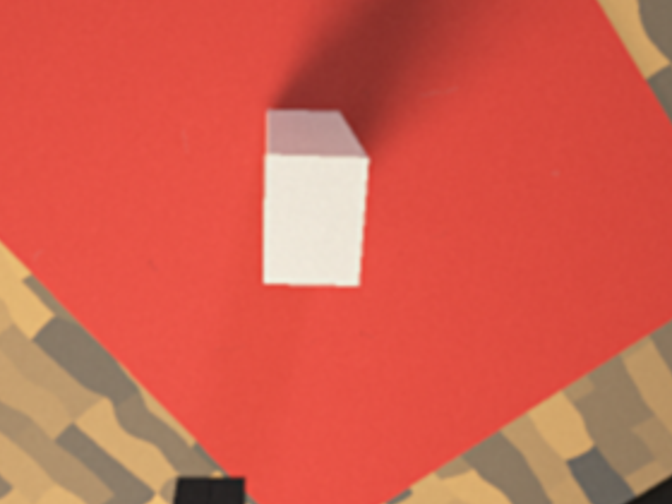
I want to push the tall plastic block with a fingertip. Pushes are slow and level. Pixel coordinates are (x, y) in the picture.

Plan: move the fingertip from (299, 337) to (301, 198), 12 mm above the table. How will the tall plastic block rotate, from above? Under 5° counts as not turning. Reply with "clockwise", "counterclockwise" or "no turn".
no turn
